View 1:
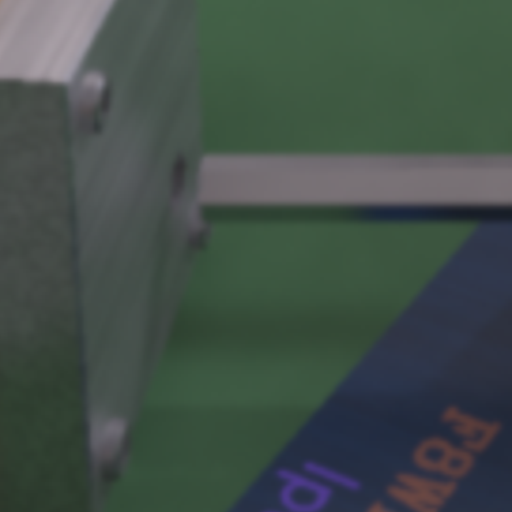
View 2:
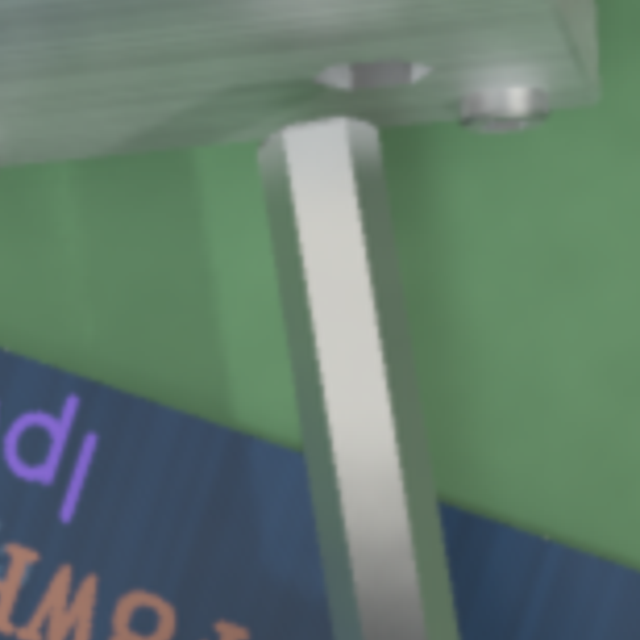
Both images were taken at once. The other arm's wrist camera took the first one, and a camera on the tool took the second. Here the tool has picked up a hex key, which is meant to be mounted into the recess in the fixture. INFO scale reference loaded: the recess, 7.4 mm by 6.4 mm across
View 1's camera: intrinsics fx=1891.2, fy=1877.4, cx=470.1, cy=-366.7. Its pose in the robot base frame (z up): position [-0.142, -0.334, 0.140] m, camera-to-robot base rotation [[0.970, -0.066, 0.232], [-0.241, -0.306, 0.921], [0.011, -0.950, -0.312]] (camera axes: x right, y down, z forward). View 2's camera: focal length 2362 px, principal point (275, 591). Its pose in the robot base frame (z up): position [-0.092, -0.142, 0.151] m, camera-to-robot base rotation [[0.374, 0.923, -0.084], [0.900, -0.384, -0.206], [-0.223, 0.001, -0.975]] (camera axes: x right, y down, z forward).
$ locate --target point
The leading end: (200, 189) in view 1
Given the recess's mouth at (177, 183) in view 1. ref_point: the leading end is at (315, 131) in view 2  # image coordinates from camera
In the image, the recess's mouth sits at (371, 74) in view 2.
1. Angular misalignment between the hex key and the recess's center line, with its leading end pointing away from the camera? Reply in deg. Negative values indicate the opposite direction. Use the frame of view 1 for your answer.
-5
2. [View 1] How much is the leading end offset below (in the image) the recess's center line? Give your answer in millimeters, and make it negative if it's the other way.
0.4
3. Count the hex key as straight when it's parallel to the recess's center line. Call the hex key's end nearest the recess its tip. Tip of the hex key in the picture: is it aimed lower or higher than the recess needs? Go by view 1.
lower
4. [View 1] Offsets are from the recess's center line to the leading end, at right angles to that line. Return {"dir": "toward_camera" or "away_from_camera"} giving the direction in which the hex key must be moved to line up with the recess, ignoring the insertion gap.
{"dir": "away_from_camera"}
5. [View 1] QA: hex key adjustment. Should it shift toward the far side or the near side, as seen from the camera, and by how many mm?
Far side, 3.6 mm
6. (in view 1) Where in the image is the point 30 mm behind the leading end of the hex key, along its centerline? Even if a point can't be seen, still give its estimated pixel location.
(479, 187)
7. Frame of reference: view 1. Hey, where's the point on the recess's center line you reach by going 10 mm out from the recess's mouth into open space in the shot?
(267, 189)
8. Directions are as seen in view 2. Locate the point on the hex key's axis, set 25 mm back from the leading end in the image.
(384, 563)
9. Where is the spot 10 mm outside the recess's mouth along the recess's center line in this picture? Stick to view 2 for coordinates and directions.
(381, 248)
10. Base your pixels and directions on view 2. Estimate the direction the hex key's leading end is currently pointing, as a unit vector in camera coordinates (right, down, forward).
[-0.16, -0.99, 0.04]
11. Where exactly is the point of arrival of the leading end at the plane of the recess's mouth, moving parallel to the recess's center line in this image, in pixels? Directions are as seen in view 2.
(312, 74)
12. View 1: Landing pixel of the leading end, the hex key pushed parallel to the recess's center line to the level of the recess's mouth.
(170, 187)
